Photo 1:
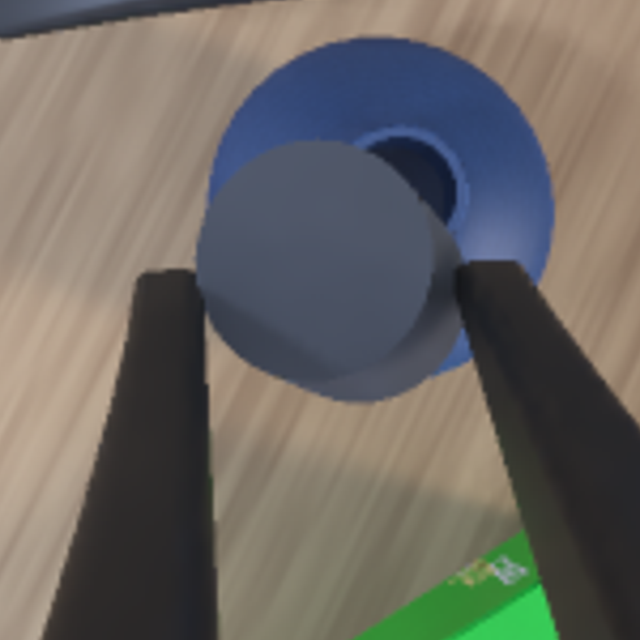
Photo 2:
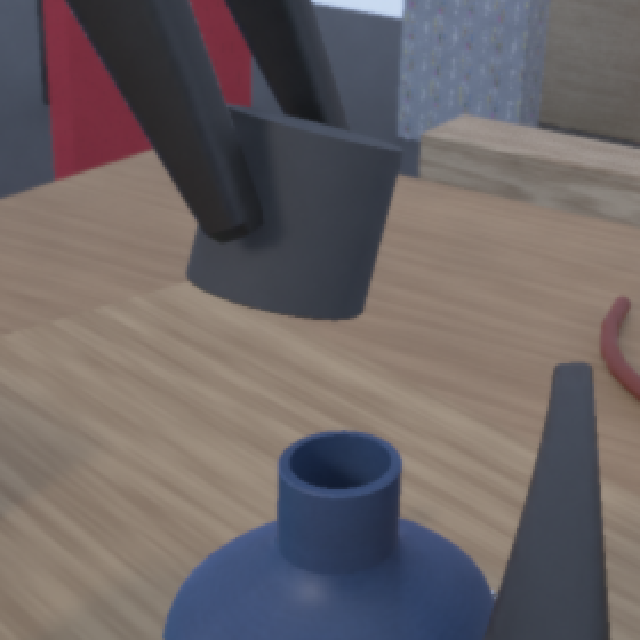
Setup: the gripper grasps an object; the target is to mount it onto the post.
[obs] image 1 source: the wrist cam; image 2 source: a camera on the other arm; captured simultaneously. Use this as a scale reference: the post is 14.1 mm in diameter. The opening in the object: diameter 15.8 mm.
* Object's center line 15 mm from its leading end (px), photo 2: (306, 169)
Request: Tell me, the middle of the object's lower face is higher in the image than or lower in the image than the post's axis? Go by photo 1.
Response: Lower
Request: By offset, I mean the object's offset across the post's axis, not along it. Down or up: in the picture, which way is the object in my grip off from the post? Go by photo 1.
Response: down
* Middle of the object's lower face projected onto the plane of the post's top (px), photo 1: (345, 297)
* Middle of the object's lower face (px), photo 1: (359, 292)
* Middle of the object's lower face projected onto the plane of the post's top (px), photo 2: (275, 419)
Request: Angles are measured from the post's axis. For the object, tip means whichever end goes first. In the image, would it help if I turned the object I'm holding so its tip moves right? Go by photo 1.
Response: No
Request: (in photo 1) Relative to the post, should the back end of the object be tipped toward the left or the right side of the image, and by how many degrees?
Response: Toward the right side, 16 degrees
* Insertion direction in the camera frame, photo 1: [0.00, 0.16, 0.99]
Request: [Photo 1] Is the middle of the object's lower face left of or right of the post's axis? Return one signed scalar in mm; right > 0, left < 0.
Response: -6
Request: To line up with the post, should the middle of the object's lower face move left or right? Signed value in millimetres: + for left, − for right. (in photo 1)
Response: -6
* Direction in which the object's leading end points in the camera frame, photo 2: [-0.26, 0.96, 0.09]
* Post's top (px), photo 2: (340, 460)
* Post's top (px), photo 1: (401, 192)
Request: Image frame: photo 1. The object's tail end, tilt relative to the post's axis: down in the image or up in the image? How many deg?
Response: Up, 7 degrees
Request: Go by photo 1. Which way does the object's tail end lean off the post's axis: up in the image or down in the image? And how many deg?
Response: Up, 7 degrees
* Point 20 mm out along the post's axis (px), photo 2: (345, 302)
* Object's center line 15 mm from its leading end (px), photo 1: (324, 268)
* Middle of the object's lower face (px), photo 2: (275, 294)
